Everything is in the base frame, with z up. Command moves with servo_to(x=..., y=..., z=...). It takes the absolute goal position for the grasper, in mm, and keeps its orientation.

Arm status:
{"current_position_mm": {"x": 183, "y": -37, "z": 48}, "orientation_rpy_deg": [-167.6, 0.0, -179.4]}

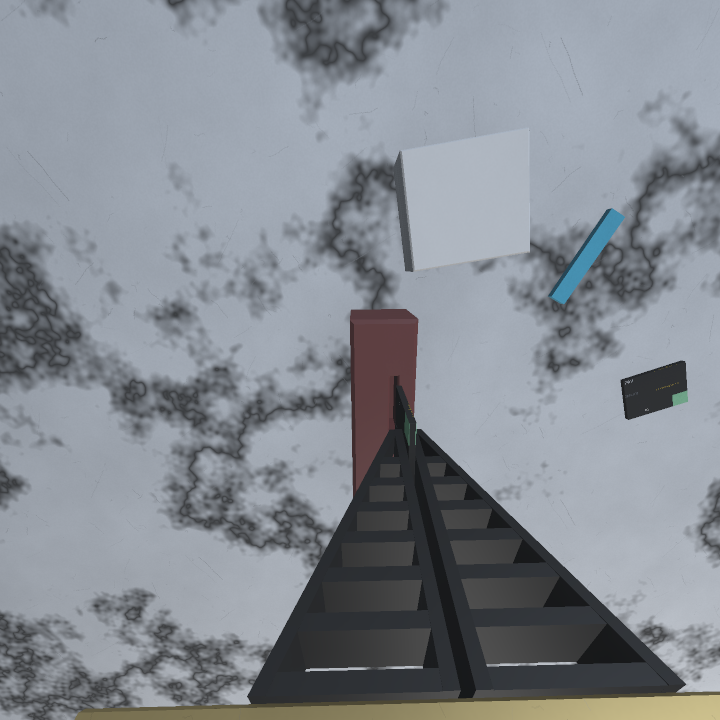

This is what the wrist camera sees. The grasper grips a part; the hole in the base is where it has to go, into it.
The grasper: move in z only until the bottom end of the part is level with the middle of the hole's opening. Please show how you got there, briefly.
Now at {"x": 183, "y": -37, "z": 48}
Move by {"x": 0, "y": 0, "z": -11}
x: 183 + 0 = 183
y: -37 + 0 = -37
z: 48 - 11 = 37
So: servo_to(x=183, y=-37, z=37)
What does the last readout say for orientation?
[-167.6, 0.0, -179.4]
